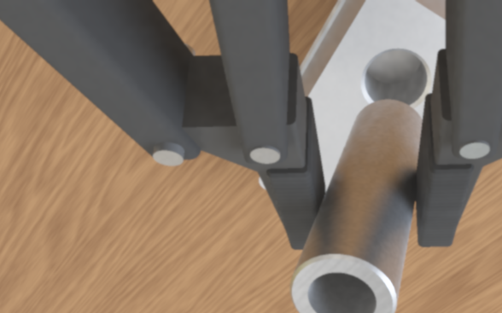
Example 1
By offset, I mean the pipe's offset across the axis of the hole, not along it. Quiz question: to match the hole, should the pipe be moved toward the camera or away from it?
Away from it

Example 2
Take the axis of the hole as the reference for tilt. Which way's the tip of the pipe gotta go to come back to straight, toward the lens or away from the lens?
Toward

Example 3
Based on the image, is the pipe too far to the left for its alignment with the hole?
Yes

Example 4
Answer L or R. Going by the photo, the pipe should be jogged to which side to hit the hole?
R

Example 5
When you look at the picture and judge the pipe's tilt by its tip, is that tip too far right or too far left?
The tip is too far right.

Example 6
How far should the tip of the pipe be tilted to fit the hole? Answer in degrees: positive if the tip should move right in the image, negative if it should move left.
-10°
